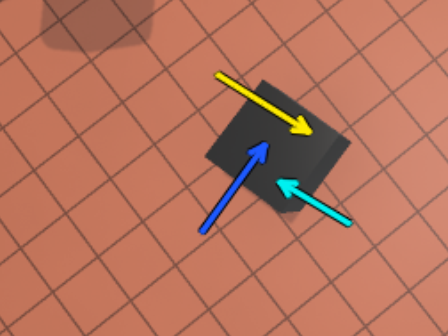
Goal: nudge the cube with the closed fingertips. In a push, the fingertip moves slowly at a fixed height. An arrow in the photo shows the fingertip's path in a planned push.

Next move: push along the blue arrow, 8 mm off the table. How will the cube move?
It slides, and turns clockwise by about 25° (seen from above).
